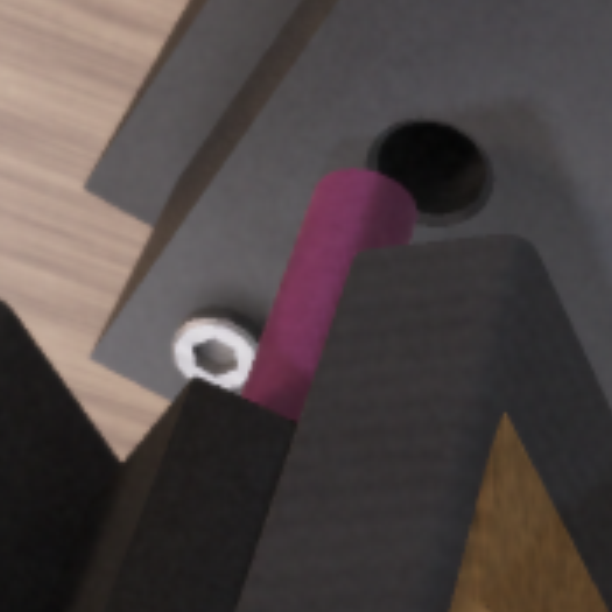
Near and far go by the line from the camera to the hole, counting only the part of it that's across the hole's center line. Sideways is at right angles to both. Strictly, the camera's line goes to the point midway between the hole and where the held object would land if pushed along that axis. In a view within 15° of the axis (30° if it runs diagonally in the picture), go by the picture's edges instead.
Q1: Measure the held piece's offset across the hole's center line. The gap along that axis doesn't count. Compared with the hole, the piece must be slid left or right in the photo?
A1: Right

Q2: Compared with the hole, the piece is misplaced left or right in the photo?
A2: Left

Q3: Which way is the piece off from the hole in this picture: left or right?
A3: left

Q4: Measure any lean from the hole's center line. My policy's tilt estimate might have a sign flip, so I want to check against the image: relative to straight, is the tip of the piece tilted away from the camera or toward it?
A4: The tip is tilted toward the camera.

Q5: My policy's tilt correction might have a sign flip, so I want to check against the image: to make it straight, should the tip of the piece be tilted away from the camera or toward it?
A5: The tip should be tilted away from the camera.

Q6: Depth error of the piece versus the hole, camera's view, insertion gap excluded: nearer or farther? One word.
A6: nearer

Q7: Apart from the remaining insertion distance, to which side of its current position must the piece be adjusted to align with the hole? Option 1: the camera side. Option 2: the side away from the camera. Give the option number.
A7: 2

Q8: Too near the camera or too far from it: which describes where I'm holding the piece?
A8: Too near the camera.
